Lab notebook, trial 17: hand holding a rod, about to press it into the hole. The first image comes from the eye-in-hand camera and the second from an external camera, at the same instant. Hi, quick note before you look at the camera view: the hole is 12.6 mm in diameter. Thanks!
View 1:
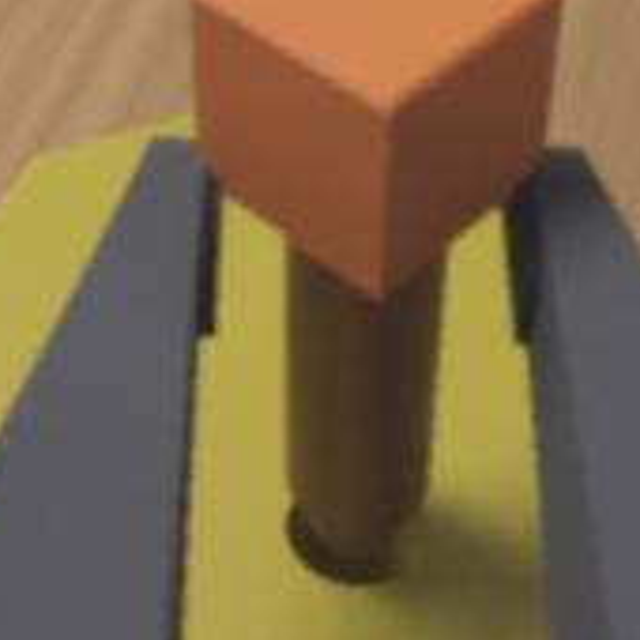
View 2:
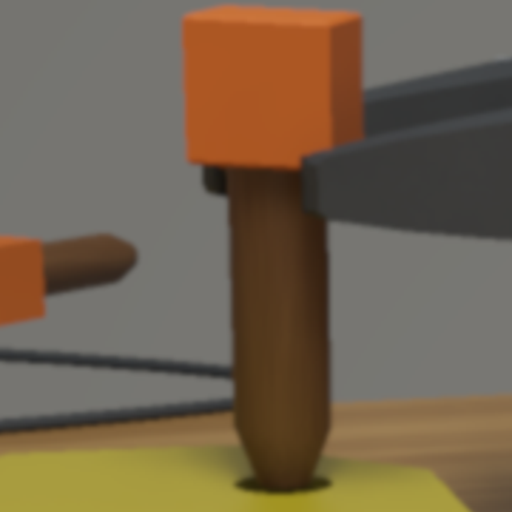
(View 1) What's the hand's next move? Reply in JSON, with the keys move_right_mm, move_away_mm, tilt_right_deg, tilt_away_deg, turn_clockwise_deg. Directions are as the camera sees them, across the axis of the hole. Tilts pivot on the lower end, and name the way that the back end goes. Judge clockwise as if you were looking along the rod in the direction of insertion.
{"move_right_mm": 0.1, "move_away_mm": 0.1, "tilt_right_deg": 1, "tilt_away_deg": 0, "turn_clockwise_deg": 0}
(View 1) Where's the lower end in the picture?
(355, 525)
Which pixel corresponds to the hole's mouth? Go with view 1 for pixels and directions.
(356, 526)
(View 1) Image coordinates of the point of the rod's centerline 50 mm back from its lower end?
(373, 91)
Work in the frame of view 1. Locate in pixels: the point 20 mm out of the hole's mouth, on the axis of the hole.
(368, 376)
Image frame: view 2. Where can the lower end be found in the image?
(284, 482)
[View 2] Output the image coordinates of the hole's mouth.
(283, 484)
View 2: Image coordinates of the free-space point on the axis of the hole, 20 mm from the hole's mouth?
(278, 331)
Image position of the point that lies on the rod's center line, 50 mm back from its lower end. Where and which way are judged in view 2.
(275, 91)
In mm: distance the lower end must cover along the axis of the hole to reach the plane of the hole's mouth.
0.2 mm
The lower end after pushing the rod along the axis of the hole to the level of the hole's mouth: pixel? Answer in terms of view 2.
(284, 484)
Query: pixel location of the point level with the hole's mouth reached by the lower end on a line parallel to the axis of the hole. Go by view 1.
(355, 527)
